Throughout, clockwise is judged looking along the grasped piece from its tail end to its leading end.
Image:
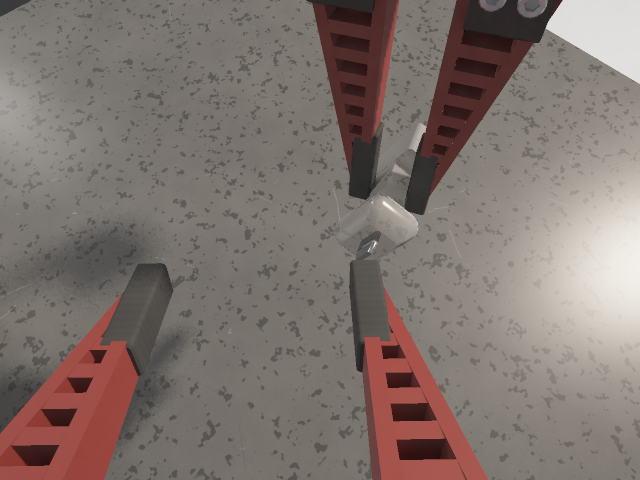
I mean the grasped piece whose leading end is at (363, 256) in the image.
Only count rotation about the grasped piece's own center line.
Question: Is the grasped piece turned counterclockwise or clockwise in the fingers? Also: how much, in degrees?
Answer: 32° counterclockwise

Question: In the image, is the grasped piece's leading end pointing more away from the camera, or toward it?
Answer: toward

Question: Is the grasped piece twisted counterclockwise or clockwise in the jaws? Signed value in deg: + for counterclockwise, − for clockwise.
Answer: +32
